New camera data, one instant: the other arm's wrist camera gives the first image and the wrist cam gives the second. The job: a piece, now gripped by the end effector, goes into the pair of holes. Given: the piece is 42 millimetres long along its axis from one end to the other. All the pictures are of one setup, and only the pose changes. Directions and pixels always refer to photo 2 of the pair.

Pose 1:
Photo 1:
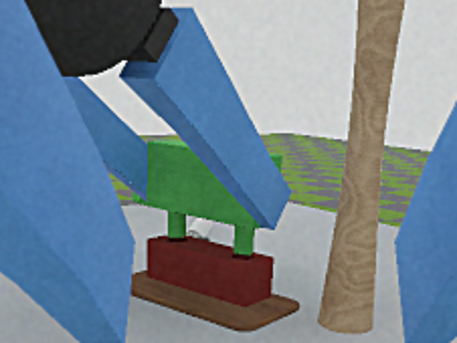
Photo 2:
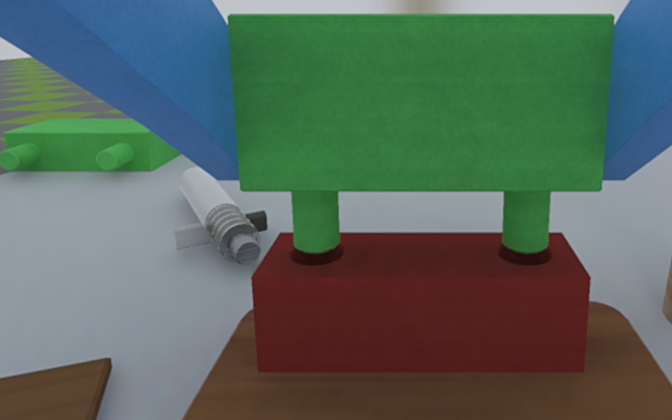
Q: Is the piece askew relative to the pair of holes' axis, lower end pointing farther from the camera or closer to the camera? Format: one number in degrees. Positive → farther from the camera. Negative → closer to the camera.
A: 0
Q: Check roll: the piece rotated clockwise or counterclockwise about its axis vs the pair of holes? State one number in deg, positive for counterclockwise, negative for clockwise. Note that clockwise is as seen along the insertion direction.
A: 0
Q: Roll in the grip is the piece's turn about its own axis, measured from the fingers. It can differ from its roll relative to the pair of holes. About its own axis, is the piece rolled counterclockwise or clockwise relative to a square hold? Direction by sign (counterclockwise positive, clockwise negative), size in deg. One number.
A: 0
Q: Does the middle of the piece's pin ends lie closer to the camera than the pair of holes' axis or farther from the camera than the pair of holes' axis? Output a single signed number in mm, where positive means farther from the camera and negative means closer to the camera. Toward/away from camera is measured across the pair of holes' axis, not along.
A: 0.0
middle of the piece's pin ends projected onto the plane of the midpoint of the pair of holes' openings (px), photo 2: (421, 252)

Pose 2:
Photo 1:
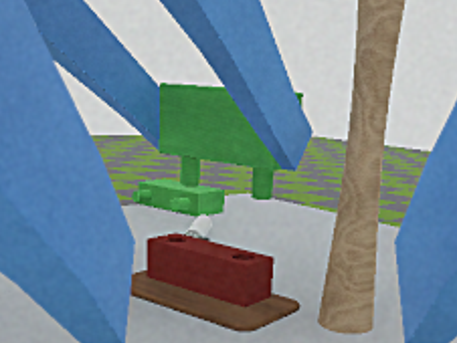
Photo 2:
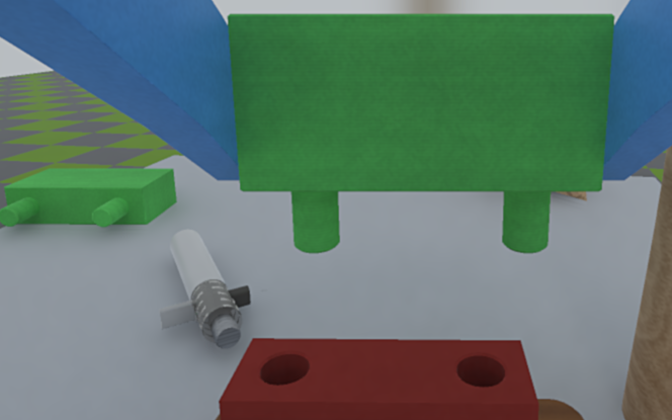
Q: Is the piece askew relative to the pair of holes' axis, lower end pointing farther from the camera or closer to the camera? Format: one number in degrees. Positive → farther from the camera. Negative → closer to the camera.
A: 0
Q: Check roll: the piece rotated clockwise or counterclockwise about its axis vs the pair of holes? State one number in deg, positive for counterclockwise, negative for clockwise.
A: 1
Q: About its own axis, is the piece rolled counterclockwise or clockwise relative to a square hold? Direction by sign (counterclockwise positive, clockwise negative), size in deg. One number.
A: 0
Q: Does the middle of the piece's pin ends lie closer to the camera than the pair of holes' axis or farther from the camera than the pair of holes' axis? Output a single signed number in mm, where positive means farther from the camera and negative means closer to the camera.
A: -0.6
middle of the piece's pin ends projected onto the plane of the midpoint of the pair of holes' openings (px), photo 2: (421, 368)

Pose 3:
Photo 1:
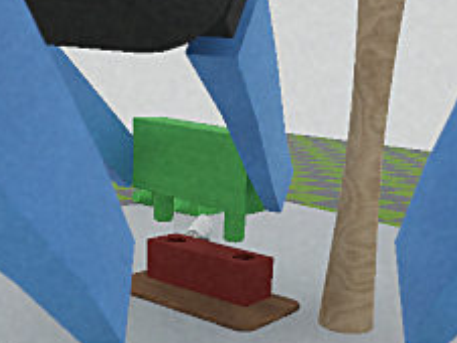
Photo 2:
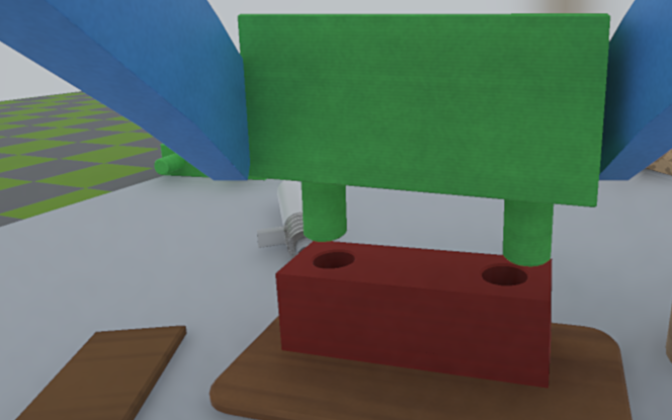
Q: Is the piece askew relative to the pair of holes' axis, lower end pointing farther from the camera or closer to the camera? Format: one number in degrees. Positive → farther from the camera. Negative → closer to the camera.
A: 2
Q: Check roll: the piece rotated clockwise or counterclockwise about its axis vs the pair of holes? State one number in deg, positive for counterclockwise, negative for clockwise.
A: 0
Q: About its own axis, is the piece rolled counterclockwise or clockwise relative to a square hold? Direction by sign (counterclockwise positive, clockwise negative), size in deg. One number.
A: -15
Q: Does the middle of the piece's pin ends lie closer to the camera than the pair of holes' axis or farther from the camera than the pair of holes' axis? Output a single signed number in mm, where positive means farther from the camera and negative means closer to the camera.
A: -15.3
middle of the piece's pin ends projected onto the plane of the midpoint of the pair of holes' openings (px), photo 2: (422, 300)
